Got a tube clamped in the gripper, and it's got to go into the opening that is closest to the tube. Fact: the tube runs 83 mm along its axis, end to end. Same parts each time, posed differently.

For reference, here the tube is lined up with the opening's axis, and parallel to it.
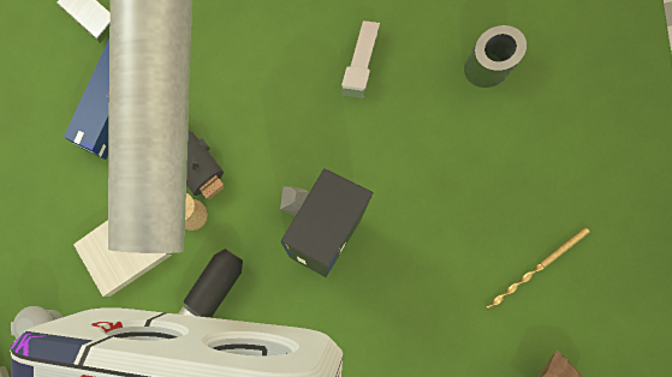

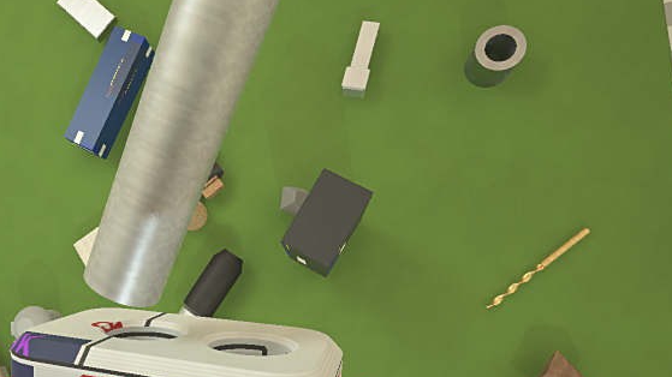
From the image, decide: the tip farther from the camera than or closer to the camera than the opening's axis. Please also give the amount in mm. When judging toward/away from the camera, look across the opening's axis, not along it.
Closer, 4 mm
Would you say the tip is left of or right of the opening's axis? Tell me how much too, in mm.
Left, 3 mm
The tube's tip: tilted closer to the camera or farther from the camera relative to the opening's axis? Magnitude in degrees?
Farther, 17°
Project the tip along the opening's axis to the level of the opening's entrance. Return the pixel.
[121, 335]
